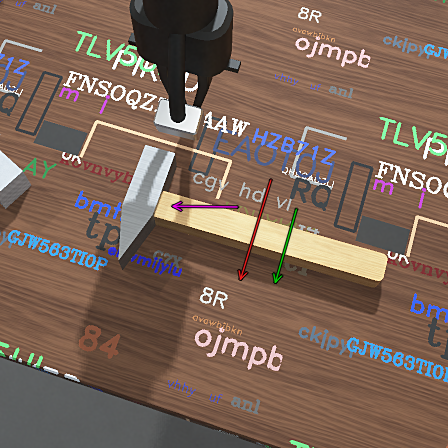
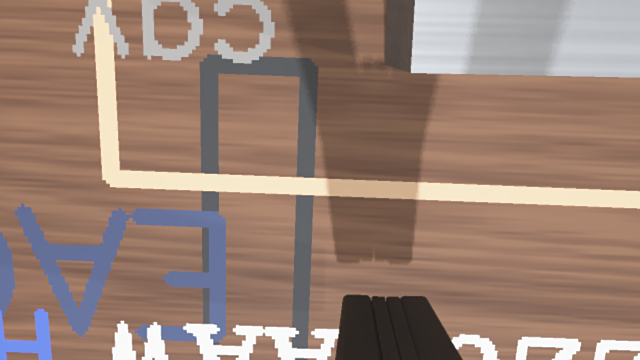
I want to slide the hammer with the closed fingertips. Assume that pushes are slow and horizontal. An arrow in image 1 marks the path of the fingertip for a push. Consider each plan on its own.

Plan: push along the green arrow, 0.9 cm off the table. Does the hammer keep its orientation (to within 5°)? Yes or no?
No

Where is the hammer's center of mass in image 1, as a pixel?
(158, 202)

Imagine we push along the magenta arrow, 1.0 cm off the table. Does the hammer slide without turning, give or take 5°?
No
